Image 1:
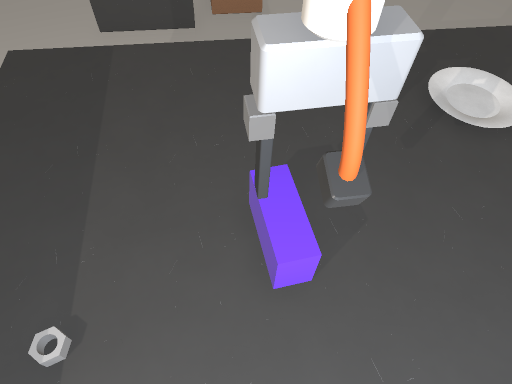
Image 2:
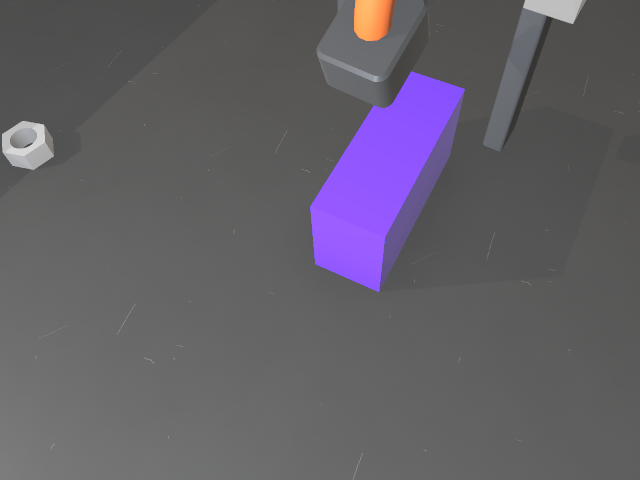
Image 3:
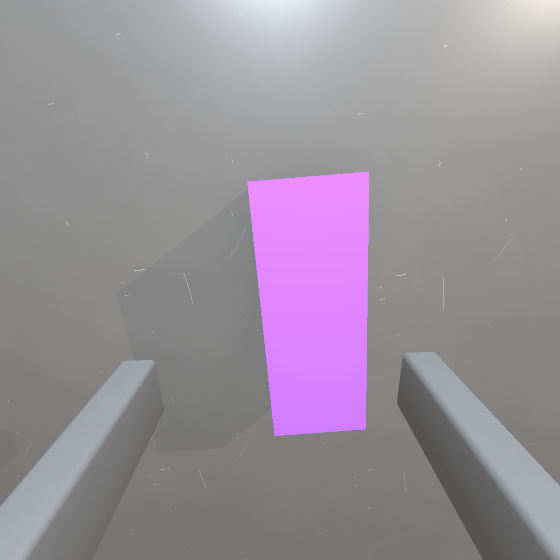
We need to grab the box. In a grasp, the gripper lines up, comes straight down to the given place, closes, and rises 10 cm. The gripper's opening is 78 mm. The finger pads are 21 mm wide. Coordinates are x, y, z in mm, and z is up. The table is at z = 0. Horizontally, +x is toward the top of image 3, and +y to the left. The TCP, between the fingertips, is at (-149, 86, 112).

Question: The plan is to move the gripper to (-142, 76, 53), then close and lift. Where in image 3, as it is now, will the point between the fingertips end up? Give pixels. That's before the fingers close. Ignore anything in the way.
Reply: (297, 297)

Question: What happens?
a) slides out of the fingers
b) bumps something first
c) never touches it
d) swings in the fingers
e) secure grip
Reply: e

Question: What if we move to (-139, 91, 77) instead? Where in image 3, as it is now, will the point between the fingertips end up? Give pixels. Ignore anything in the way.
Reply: (267, 310)

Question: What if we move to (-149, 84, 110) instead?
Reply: (283, 376)

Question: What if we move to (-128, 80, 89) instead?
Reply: (295, 297)

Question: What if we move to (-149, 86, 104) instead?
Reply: (279, 366)

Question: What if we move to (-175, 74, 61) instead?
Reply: (301, 361)

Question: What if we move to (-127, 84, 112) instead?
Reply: (285, 320)

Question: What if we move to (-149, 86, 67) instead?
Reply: (278, 320)
